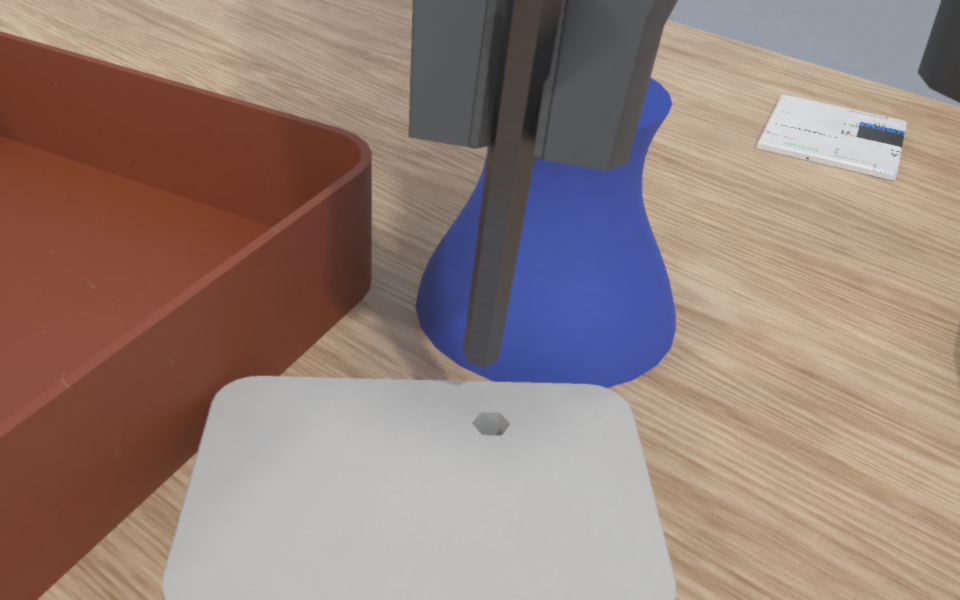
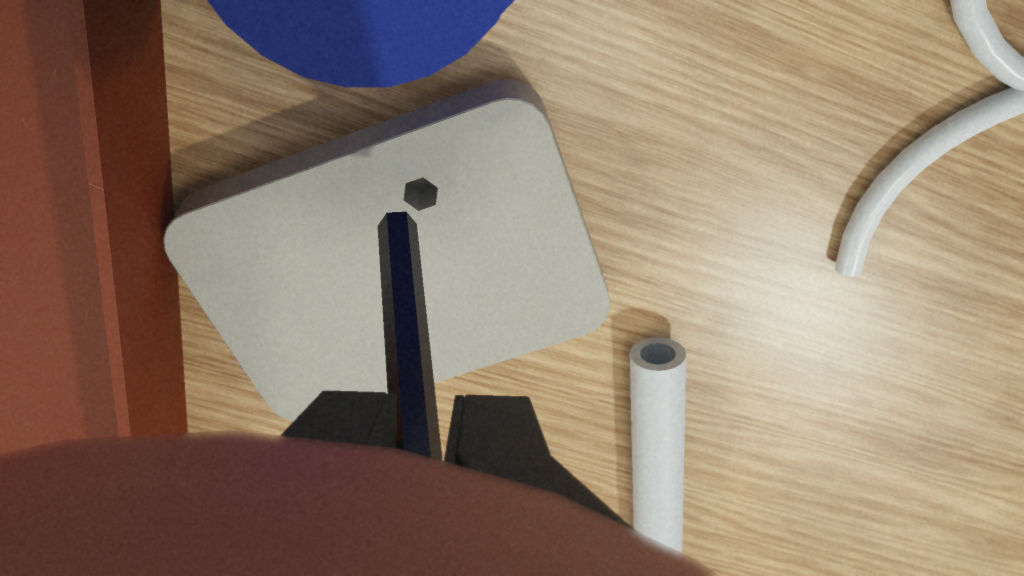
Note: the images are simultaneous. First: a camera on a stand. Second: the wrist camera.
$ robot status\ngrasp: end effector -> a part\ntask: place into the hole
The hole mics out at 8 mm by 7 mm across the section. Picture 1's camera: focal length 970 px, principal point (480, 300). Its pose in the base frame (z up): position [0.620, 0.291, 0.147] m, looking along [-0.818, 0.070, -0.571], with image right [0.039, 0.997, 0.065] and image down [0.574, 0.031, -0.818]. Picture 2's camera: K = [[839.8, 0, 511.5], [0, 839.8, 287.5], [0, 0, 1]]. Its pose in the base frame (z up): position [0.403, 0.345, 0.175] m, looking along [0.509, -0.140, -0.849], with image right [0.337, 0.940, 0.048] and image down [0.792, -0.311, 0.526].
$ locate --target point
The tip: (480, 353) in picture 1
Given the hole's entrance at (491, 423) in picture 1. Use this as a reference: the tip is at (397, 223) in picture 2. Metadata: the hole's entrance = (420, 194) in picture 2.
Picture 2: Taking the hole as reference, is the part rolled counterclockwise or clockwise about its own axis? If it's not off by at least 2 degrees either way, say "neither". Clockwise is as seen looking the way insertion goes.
Clockwise
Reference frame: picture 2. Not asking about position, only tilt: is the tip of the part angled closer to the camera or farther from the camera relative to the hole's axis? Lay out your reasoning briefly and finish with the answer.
If it were straight, the part would be seen about 28° from end-on
It's seen about 41° from end-on
Its rear end leans 41 - 28 = 13° farther from the camera, so its tip points closer to the camera
=> Closer
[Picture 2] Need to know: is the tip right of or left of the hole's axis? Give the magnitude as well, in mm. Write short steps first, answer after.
Tip at (397, 223), hole at (420, 194)
Gap along the axis ≈ 16.1 mm
Pushed straight in, it lands at (402, 188)
Its miss has a component of 19.0 px left
Scale that way ≈ 4.75 px/mm
Offset = 19.0 / 4.75 = 4.0 mm
=> 4.0 mm left
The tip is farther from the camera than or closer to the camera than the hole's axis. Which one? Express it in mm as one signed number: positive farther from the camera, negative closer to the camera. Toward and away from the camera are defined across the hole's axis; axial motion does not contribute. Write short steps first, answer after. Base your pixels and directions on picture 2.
Picture 2: tip at (397, 223), hole at (420, 194)
Picture 1: tip at (480, 353), hole at (491, 423)
Let g be the gap along the axis, d the offset away from picture 2's camera, and s the offset to the right in picture 2
s ≈ -4.0 mm
In picture 2 it looks 6.2 mm out along the axis: 0.43 g + 0.9 d + 0.02 s = 6.2
In picture 1 it looks 13.5 mm out along the axis: 0.74 g - 0.62 d - 0.26 s = 13.5
Solving: g = 16.2 mm, d = -0.8 mm
=> -0.8
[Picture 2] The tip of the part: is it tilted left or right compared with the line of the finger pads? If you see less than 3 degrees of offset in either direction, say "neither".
Left
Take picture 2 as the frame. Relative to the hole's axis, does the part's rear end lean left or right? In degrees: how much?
8 degrees right
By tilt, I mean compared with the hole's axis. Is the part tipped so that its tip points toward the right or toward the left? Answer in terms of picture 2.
Its tip points toward the left.
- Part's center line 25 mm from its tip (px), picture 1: (493, 270)
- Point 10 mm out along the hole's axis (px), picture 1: (494, 386)
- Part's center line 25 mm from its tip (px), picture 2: (405, 317)
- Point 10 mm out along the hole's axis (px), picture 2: (418, 215)
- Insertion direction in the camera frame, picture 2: [-0.05, -0.53, 0.85]
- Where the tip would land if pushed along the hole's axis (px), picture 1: (475, 414)
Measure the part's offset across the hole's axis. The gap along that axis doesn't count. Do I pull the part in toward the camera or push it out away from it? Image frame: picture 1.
Pull it in toward the camera, 2.3 mm.
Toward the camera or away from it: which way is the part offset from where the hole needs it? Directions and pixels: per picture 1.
Away
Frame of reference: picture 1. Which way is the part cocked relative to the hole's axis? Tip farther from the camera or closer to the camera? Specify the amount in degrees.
15 degrees farther
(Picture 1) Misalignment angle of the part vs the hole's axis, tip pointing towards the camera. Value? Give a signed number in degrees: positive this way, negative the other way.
-15
